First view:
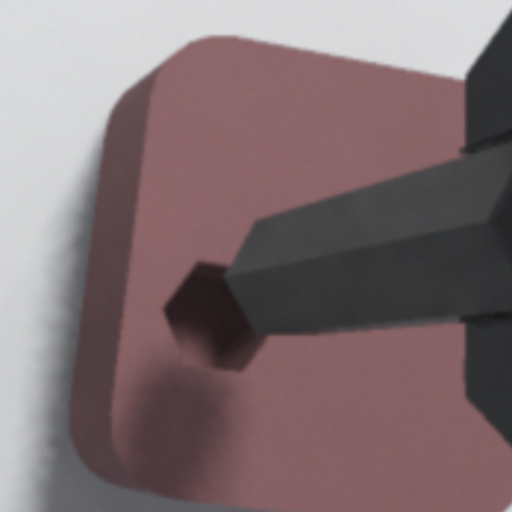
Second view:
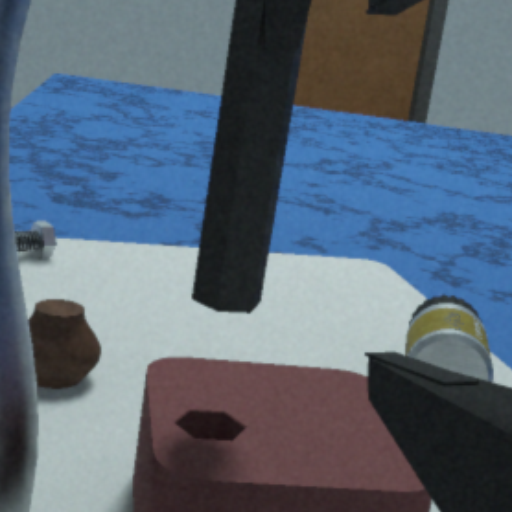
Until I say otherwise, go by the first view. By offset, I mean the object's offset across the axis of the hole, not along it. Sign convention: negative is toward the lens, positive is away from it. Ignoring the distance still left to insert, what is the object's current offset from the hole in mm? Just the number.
1.3

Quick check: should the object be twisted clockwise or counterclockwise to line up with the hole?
clockwise

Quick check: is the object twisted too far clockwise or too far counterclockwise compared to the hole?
counterclockwise

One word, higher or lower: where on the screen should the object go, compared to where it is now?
lower

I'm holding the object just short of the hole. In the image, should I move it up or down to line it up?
down

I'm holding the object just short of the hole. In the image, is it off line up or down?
up
